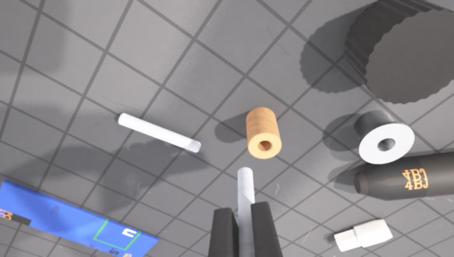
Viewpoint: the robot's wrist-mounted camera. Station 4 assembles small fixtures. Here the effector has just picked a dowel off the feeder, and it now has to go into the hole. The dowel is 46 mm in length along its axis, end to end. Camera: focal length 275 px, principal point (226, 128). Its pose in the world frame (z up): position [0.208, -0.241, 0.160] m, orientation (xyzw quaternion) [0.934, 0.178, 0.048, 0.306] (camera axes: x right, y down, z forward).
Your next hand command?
Shift the dowel 10.0 mm right and 0.7 mm towards the camera. Then slide it straight in.

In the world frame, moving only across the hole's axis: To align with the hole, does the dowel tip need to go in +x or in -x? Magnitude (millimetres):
+x, 8.4 mm

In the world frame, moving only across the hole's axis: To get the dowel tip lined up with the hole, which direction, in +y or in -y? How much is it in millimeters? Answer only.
+y, 5.4 mm

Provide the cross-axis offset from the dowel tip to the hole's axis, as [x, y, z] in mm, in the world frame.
[8.4, 5.4, 0.0]

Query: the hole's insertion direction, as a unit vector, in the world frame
[0.00, 0.00, -1.00]
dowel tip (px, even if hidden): (244, 171)
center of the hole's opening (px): (264, 146)
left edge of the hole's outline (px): (257, 147)
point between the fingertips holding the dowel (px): (247, 225)
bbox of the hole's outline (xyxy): [257, 141, 271, 152]
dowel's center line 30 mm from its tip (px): (247, 232)
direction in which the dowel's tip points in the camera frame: [0.02, -0.59, 0.81]
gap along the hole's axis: 14.3 mm
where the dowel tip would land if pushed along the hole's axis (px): (243, 149)
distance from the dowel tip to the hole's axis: 10.0 mm
